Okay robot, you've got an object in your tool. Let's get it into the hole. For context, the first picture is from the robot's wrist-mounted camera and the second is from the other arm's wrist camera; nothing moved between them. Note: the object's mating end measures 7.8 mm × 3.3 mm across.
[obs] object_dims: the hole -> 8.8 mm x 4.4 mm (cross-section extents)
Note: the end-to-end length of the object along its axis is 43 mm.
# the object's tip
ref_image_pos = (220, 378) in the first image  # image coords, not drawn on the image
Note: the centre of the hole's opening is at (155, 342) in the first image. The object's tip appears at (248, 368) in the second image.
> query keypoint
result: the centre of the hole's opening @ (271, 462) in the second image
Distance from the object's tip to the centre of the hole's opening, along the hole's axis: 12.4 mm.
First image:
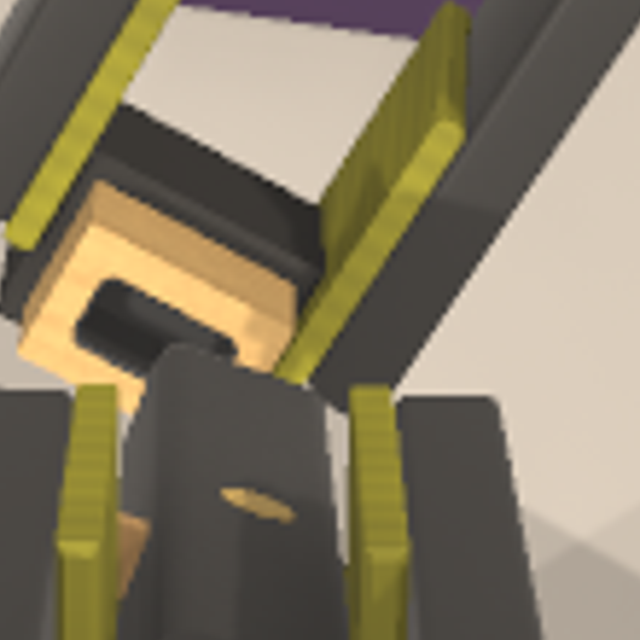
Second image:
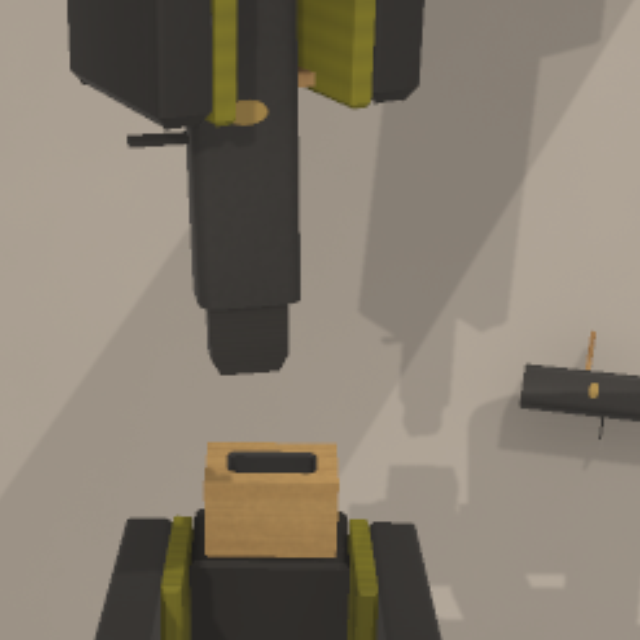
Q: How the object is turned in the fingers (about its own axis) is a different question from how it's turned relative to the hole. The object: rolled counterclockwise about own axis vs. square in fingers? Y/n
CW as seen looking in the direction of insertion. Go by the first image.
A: No
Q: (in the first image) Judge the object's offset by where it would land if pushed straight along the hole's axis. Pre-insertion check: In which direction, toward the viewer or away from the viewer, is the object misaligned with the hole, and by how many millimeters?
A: Toward the viewer, 2 mm
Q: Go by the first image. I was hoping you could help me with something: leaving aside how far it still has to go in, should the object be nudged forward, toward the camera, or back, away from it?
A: back
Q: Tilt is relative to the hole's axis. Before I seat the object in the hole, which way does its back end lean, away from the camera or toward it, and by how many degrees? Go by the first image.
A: Away from the camera, by 2 degrees.
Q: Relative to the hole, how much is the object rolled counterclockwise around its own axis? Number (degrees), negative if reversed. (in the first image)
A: 9
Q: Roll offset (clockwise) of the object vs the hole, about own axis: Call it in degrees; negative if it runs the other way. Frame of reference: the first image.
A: -9
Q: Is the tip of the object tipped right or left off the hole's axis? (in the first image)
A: Left
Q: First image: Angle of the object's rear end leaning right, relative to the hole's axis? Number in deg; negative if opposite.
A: 2
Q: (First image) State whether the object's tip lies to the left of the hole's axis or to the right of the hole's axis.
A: Right
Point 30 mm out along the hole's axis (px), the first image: (140, 531)
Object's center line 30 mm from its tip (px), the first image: (231, 606)
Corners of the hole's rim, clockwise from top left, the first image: (108, 278), (236, 346), (201, 406), (73, 338)
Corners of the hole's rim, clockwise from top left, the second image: (230, 452), (313, 453), (313, 472), (229, 470)
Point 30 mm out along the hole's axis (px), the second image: (277, 184)
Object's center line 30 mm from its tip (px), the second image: (239, 60)
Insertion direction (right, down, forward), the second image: [0.00, 0.86, 0.51]
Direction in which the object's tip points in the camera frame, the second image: [0.03, 0.87, 0.49]
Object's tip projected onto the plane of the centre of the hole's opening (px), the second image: (247, 478)
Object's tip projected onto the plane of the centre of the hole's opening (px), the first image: (222, 308)
